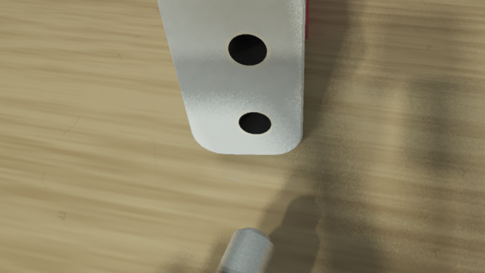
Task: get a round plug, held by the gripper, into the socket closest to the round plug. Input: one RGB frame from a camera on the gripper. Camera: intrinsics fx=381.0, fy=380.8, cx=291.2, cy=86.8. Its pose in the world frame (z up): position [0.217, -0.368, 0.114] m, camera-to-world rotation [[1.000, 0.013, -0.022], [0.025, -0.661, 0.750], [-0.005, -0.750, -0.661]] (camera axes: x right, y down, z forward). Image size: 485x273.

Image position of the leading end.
(256, 236)

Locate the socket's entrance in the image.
(254, 123)

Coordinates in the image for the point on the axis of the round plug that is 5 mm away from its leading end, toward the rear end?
(248, 256)

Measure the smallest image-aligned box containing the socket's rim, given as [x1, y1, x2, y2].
[238, 111, 271, 134]

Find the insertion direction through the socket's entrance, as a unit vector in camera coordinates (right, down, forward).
[0.02, -0.66, 0.75]

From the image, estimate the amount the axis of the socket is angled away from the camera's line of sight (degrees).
47°

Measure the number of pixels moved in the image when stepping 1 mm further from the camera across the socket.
2.0

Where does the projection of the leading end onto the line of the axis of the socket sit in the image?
(238, 248)

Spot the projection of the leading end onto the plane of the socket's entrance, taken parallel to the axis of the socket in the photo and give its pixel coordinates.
(269, 109)

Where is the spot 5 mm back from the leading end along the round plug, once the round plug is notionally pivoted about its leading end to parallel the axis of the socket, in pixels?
(254, 257)

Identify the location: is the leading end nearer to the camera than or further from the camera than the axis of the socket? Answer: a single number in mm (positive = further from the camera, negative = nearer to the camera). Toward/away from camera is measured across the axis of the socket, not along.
-7.3

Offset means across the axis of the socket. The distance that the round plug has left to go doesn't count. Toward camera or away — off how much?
7.3 mm toward the camera.

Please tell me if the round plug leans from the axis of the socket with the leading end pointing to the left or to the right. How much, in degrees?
right, 17°

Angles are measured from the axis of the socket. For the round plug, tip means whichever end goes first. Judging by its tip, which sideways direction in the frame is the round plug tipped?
Right

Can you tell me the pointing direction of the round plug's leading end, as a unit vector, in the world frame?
[0.29, 0.96, 0.01]

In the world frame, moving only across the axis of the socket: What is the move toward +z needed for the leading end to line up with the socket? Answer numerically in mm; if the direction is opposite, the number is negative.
-6.6

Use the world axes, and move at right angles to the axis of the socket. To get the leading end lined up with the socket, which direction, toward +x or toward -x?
-x

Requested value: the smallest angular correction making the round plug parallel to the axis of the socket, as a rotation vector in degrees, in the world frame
[-1, 0, 17]

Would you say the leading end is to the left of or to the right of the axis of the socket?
right

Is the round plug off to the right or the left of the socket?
It's off to the right.
